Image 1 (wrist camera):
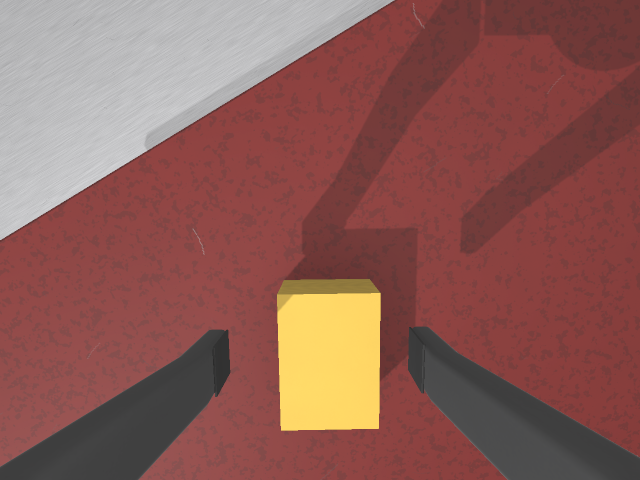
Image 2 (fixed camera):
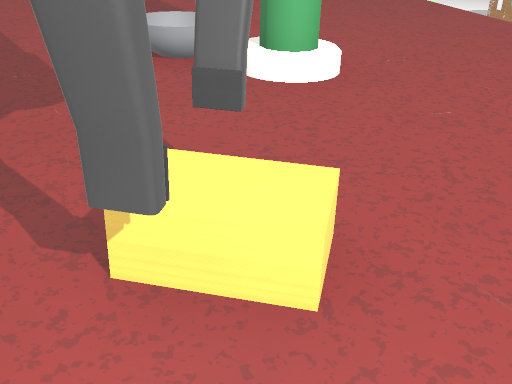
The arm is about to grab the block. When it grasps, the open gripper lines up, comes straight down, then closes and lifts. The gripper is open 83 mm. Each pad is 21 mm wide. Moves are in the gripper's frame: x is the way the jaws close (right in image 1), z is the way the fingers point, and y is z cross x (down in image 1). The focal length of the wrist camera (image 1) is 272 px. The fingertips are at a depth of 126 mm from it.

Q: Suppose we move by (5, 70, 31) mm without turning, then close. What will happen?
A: The fingers miss it, and close on air.

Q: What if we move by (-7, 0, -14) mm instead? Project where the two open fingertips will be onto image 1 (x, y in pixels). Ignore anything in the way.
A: (201, 369) and (403, 366)

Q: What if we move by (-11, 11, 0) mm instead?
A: (208, 374) and (385, 371)
